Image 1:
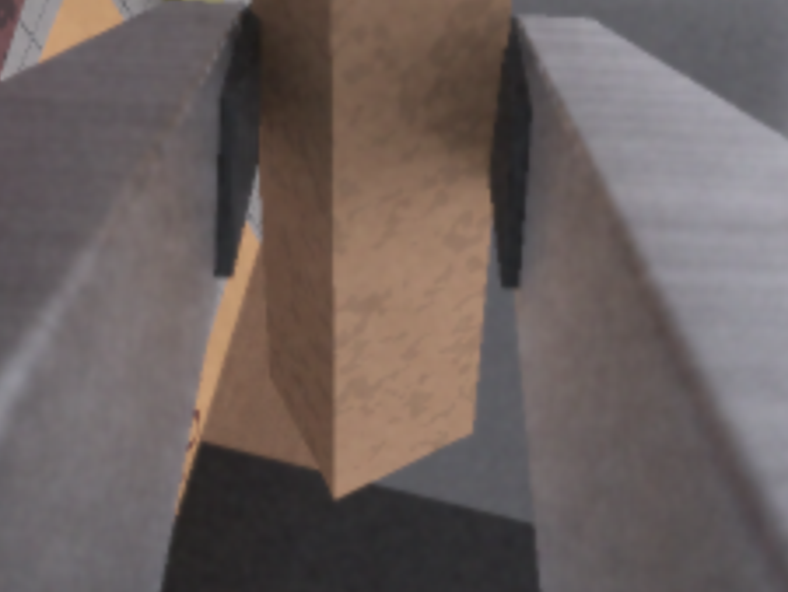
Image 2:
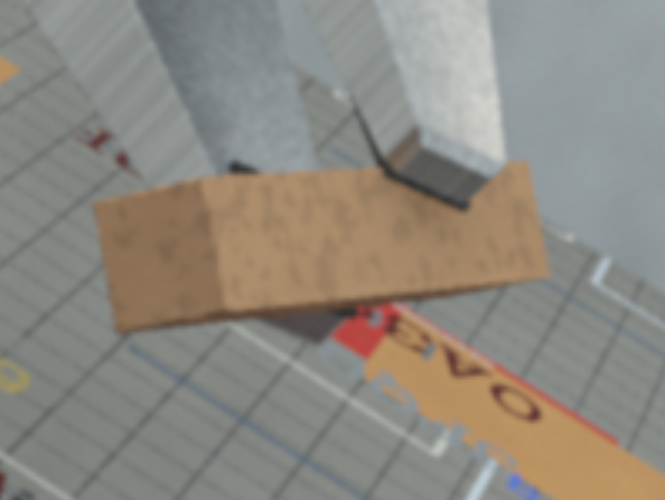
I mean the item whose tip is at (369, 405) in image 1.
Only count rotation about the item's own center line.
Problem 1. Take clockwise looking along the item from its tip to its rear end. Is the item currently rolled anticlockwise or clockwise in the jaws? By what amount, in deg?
Clockwise, 29°
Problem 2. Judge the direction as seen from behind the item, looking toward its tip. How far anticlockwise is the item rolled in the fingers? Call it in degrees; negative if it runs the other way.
29
